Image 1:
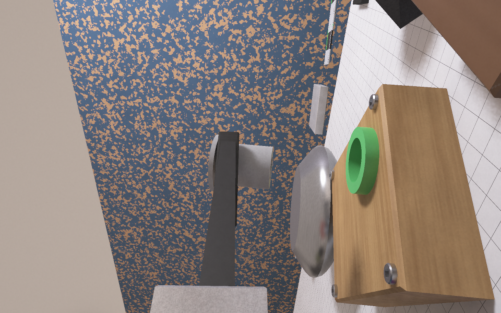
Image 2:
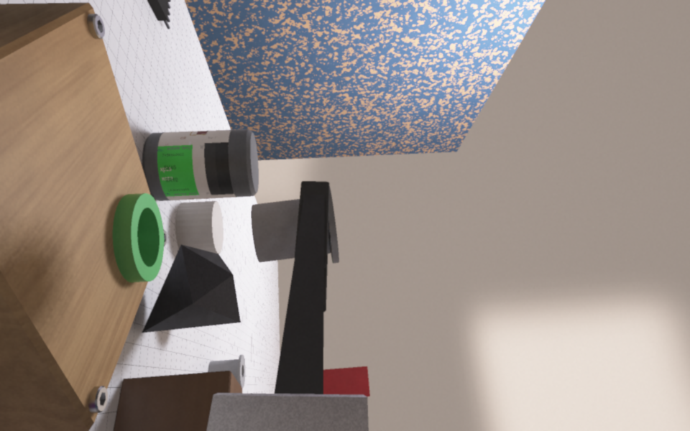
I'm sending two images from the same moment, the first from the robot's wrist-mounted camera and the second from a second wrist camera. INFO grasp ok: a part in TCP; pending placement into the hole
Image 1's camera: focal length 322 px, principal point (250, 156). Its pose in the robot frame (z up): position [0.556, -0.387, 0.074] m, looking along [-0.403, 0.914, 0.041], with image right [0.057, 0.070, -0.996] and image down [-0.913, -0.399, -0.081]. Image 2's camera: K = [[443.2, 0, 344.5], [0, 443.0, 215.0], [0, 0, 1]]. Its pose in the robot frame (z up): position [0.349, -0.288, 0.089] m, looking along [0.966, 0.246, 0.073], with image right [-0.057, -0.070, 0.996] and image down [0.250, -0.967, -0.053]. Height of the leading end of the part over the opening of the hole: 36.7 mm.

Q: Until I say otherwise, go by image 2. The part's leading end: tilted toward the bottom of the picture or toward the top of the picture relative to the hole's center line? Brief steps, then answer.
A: Leading end at (256, 233)
20 mm back along its center line: (316, 225)
If it were straight, that would be at (317, 230)
The difference has a component of 4.2 px toward the top of the picture
At about 3.01 px/mm, that's 4.2 / 3.01 = 1.4 mm
Its tail end leans asin(1.4 / 20) = 4° that way, so its leading end points toward the bottom of the picture
Final answer: down
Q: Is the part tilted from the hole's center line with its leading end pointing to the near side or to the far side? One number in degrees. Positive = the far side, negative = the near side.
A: 0
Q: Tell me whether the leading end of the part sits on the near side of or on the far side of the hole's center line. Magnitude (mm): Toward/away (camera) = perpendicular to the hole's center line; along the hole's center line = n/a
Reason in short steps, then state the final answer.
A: Image 2: leading end at (256, 233), hole at (149, 237)
Image 1: leading end at (271, 168), hole at (354, 160)
Let g be the gap along the axis, d the offset away from image 2's camera, and s the offset downward in image 2
s ≈ 0.7 mm
In image 2 it looks 32.3 mm out along the axis: 0.94 g + 0.34 d = 32.3
In image 1 it looks 6.6 mm across the axis (down is positive): -0.98 d + 0.18 s = 6.6
Solving: g = 36.8 mm, d = -6.6 mm
Final answer: near side, 6.6 mm
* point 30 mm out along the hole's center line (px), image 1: (287, 154)
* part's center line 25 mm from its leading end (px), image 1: (216, 163)
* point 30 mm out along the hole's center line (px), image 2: (239, 232)
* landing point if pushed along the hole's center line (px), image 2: (141, 239)
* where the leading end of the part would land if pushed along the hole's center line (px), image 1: (353, 174)
